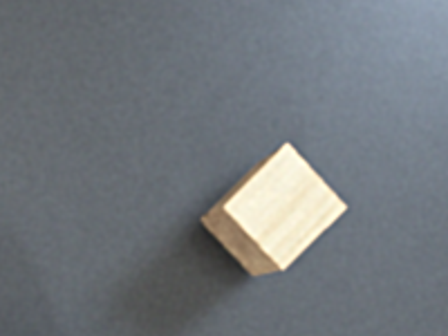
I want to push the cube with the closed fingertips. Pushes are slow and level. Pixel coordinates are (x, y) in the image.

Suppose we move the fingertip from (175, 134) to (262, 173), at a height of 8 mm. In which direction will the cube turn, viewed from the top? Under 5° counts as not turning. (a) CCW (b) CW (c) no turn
b
